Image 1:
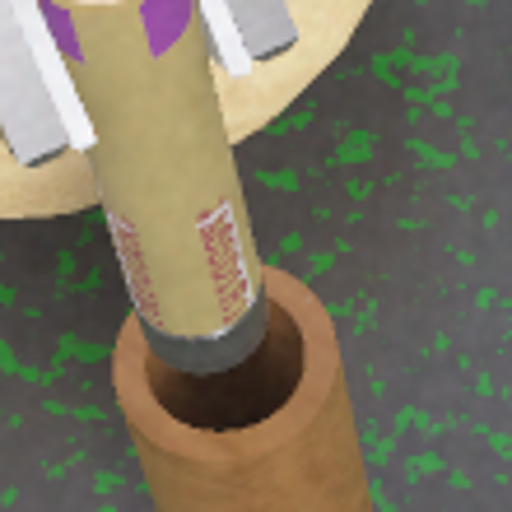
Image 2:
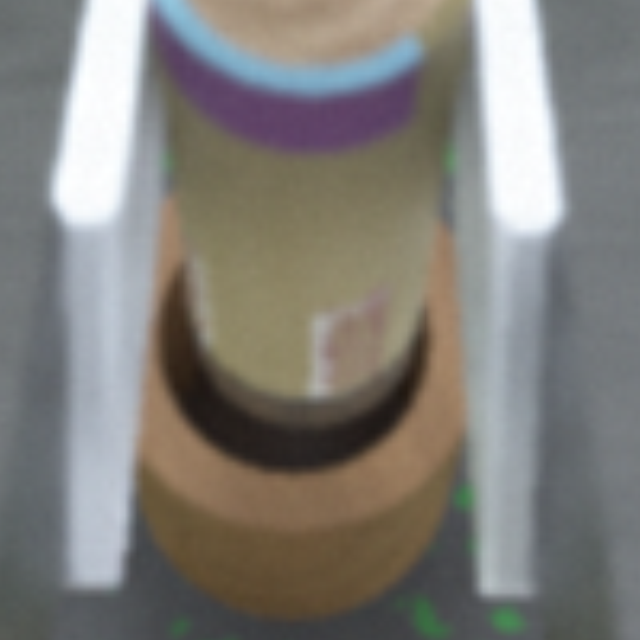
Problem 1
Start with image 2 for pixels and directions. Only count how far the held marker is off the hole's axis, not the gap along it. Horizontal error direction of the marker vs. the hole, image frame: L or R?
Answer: R
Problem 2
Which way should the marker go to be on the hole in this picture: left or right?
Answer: left
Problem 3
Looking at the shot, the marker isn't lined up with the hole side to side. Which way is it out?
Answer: Right
